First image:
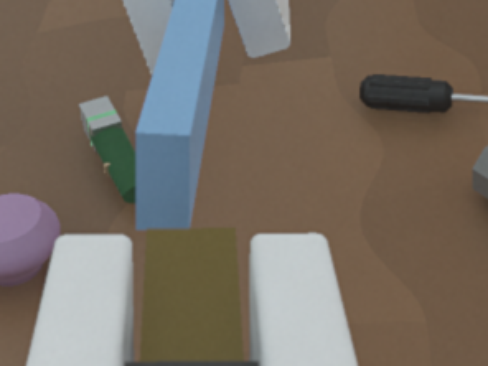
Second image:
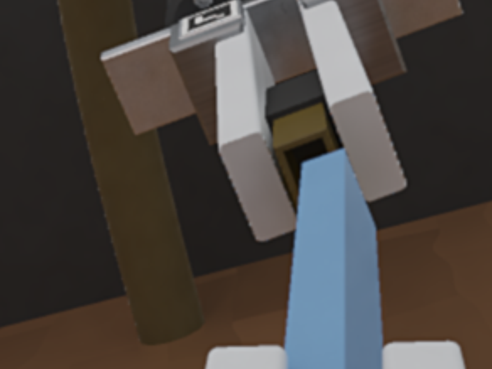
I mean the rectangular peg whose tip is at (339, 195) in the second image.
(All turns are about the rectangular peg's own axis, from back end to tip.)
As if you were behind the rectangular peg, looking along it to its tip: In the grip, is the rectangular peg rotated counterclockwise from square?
yes

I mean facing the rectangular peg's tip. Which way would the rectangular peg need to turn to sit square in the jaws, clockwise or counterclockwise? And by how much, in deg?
counterclockwise, 20 degrees

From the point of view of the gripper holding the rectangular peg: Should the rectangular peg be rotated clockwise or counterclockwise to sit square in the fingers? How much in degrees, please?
clockwise, 20 degrees
